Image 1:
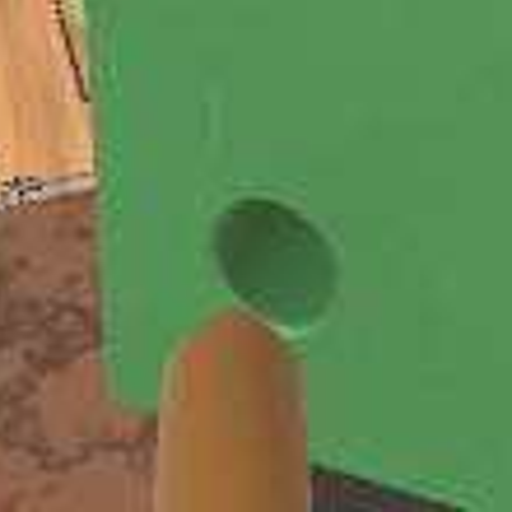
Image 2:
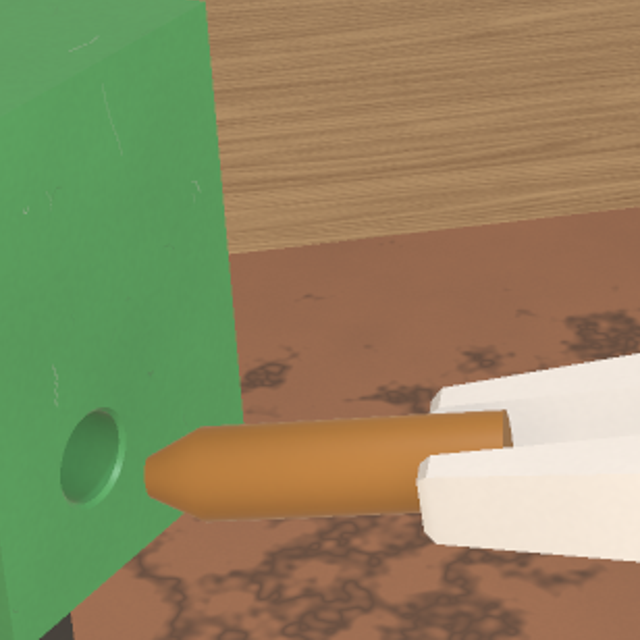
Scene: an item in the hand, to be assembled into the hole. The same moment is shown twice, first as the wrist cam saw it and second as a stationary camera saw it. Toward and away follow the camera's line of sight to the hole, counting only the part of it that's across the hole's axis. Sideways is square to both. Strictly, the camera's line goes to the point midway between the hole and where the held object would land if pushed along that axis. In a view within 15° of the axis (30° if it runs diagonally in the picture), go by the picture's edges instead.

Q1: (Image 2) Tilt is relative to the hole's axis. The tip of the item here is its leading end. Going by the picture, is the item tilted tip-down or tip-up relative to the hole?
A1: tip-down
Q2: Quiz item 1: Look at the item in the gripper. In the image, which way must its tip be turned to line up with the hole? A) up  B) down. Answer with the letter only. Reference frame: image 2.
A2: A
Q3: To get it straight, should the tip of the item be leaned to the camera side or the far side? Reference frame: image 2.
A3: Lean it 16° to the far side.
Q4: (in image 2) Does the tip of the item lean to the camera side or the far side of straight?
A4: It leans to the camera side, by 16°.
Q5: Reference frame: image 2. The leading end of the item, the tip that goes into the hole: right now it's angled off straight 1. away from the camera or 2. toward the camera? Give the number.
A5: 2
